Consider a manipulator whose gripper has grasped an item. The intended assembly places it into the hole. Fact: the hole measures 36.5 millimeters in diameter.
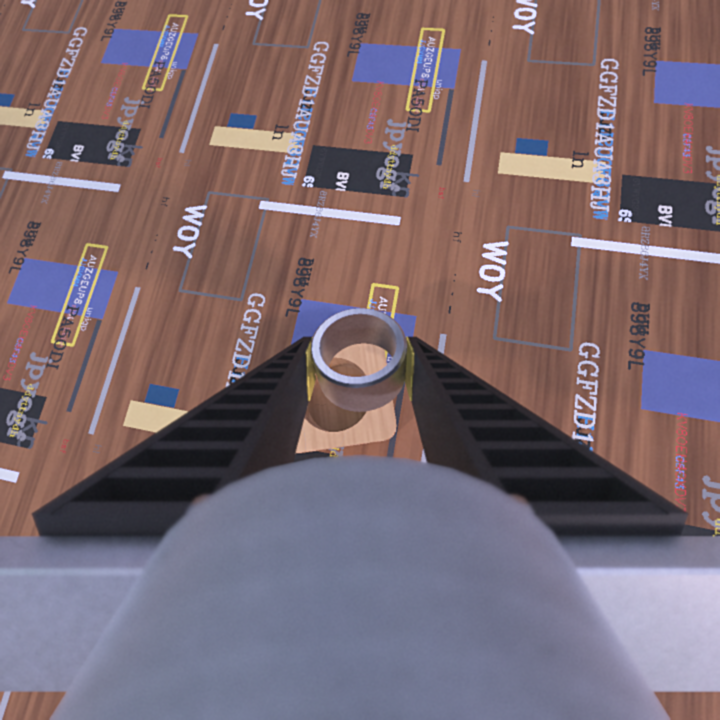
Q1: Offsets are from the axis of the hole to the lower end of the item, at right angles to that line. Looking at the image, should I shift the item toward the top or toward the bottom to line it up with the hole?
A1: Shift it toward the bottom of the image.
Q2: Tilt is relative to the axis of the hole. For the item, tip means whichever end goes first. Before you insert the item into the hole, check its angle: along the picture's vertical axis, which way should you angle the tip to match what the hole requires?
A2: Up
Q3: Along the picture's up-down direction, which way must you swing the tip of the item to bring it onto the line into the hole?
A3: Upward
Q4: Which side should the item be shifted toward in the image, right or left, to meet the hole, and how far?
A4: Left, 17 mm
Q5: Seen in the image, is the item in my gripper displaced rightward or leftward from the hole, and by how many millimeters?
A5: Rightward, 17 mm
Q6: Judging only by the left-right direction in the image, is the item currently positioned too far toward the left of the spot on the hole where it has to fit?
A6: No
